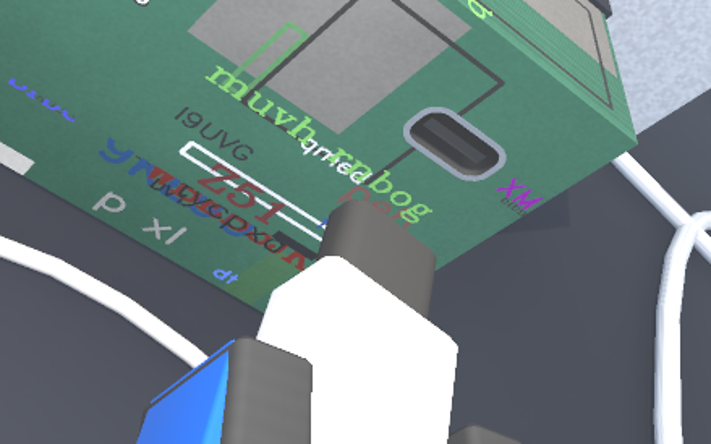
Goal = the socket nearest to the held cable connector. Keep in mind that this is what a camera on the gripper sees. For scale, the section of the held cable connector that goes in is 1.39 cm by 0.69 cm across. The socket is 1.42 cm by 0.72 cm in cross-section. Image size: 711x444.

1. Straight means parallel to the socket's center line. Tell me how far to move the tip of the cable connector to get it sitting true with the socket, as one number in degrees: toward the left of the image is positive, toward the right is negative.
6°
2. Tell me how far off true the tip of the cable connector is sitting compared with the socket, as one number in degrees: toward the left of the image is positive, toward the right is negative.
-6°
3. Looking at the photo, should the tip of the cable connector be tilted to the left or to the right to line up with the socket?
To the left.
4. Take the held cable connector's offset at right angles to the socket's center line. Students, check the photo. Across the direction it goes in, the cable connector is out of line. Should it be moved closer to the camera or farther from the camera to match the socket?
Farther
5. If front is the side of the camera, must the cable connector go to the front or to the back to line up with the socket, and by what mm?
To the back, 6.9 mm.
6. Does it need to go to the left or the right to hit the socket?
right
